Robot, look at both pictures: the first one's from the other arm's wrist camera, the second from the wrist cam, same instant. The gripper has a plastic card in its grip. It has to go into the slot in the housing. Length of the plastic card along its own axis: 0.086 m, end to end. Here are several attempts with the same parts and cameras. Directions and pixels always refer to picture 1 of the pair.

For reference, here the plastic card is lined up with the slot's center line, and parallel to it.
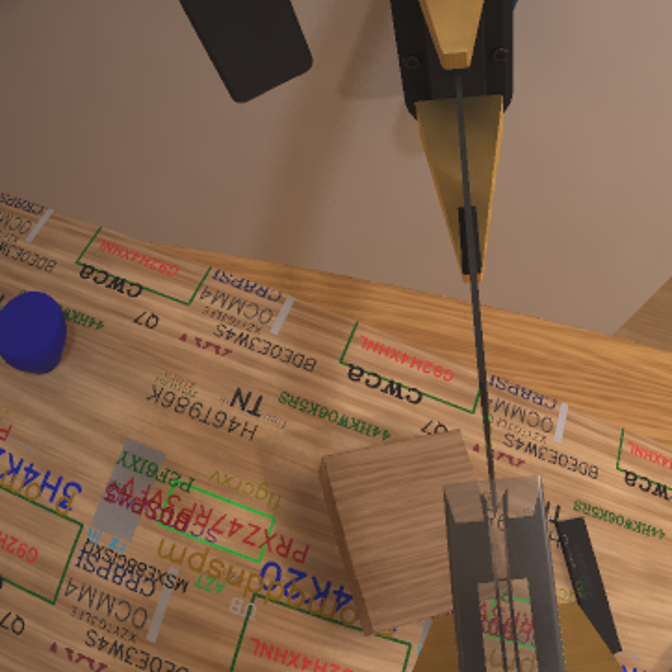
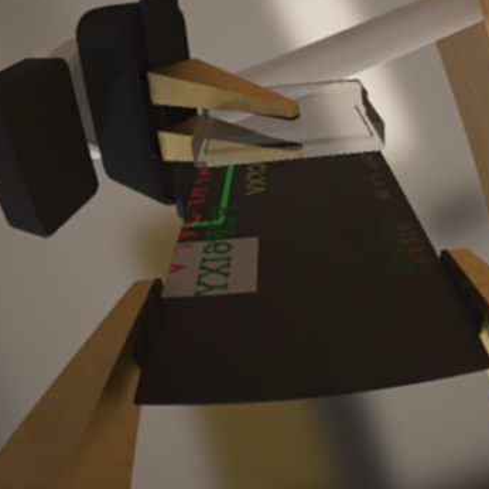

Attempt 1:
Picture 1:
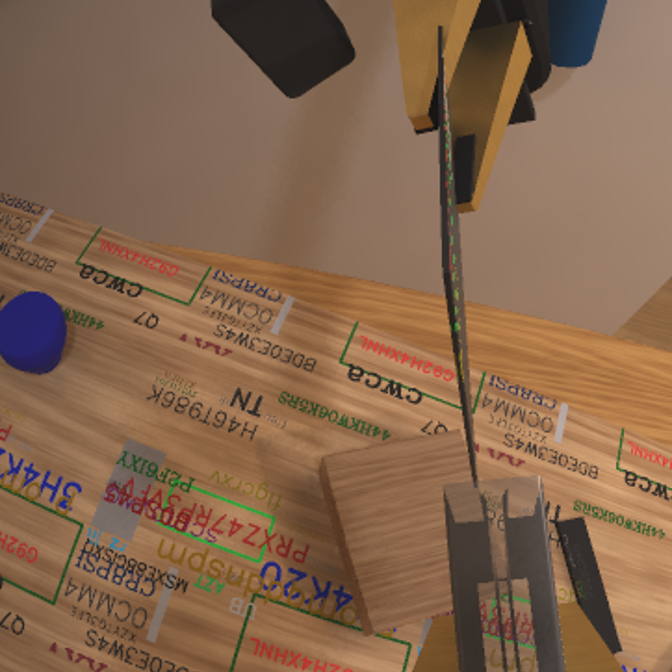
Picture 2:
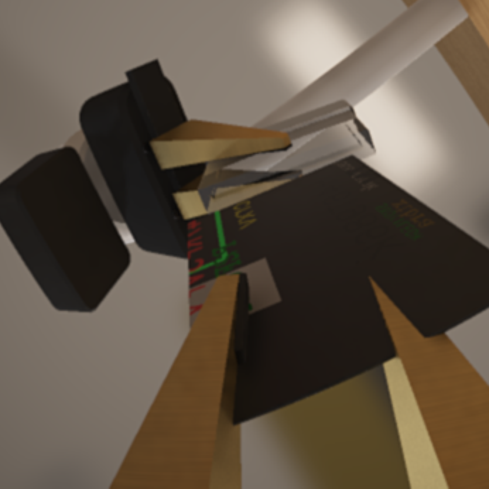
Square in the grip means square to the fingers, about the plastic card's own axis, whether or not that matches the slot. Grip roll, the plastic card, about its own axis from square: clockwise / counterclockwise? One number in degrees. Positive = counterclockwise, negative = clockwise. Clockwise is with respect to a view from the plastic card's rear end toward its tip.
14.7
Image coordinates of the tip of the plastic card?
[464, 406]

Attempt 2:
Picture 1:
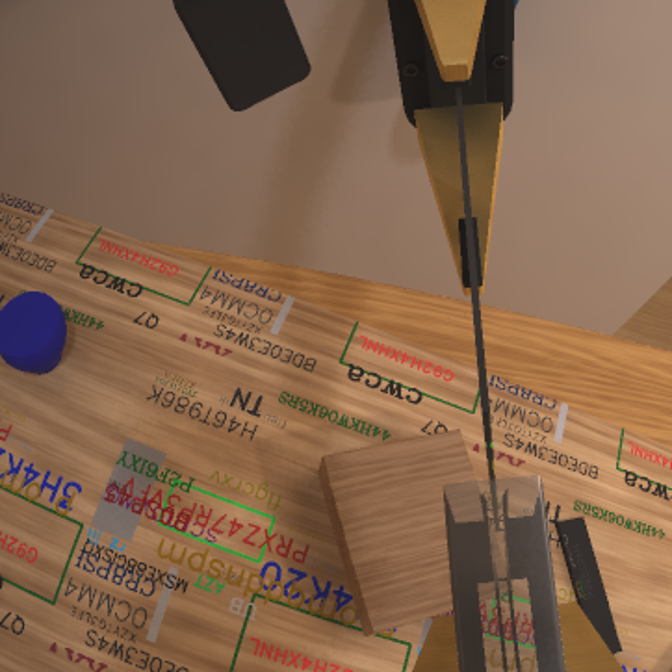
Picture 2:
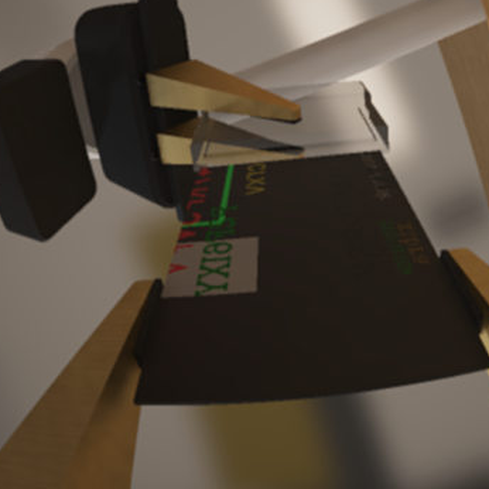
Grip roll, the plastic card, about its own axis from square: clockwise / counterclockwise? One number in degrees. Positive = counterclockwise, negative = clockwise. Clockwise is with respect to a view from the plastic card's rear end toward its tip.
0.0
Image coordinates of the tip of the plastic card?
[493, 489]

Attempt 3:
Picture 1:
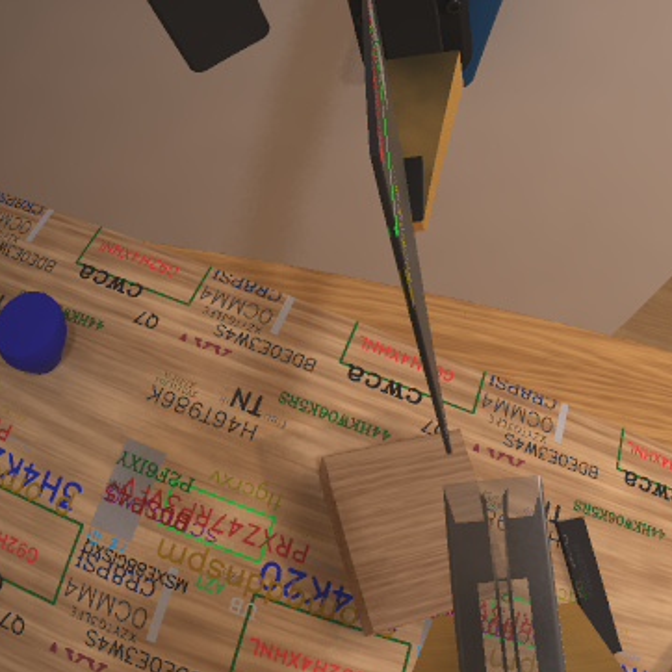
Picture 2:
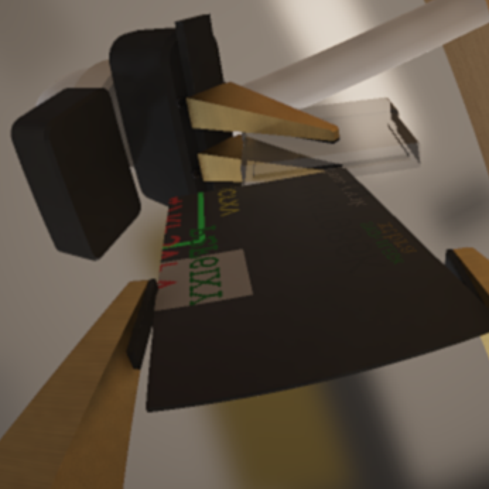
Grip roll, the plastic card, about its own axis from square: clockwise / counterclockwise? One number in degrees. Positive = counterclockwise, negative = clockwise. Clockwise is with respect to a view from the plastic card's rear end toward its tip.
1.4
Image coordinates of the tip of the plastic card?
[420, 344]

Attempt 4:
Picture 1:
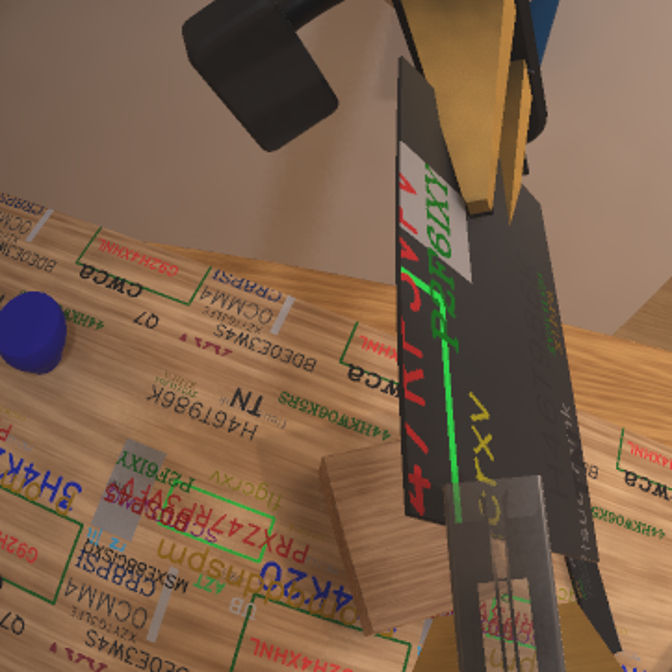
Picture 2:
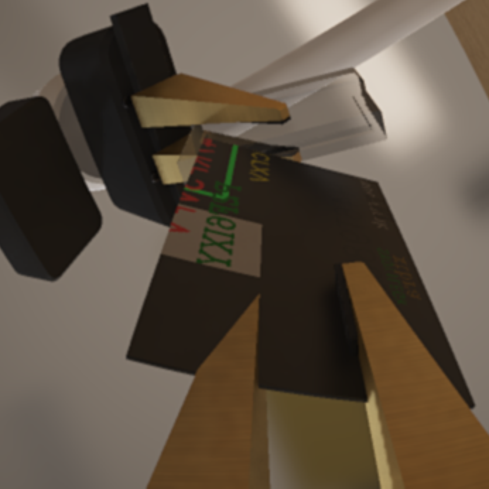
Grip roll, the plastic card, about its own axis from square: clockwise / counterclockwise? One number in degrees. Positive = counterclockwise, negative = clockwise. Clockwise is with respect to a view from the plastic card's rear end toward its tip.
-21.4
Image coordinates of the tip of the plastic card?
[525, 545]

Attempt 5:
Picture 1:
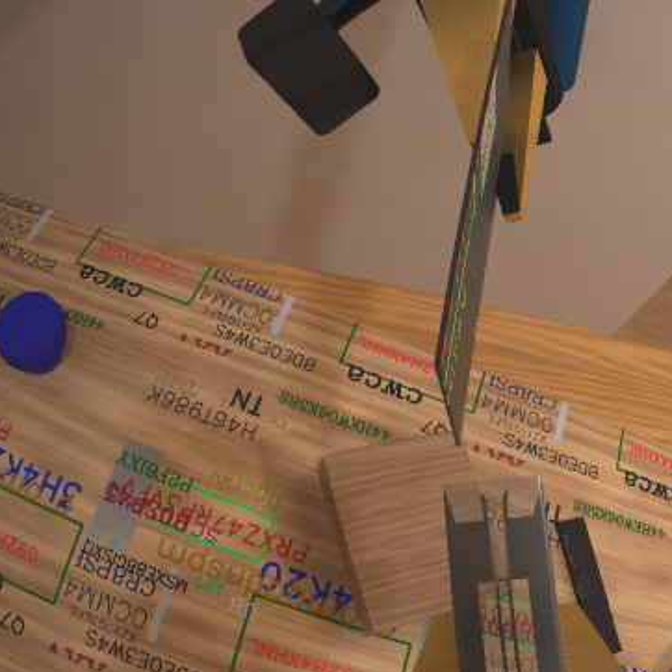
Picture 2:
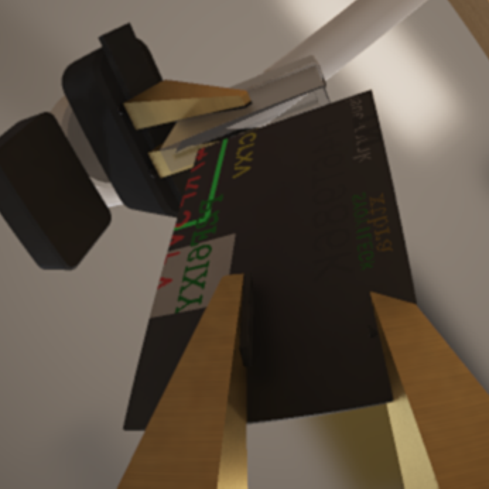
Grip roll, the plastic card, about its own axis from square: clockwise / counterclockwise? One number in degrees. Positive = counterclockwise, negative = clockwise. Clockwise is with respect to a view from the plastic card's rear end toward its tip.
18.7
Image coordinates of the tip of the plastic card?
[449, 414]
